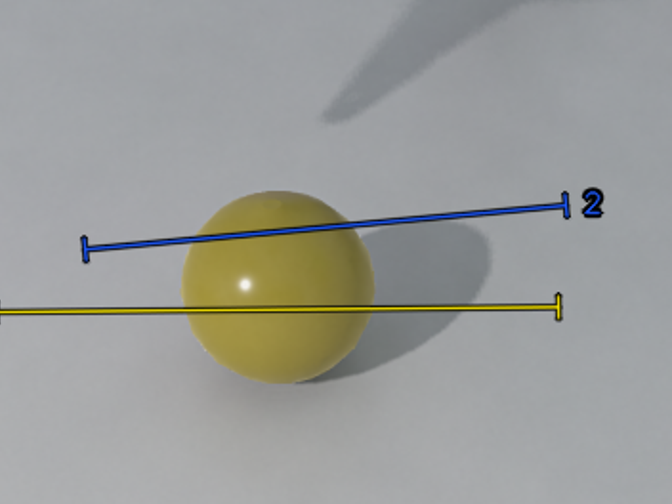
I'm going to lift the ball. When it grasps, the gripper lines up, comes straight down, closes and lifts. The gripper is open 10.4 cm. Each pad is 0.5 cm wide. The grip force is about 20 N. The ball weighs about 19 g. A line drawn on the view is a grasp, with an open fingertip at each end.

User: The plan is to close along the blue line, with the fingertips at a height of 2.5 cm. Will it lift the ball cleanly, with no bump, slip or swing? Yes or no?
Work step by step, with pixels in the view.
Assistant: Open fingertips: (85, 249) and (566, 205)
Way in: clear.
The fingers overlap it by 1.1 cm from their tips.
They only catch its edge, so the first finger pushes it aside.
Answer: No
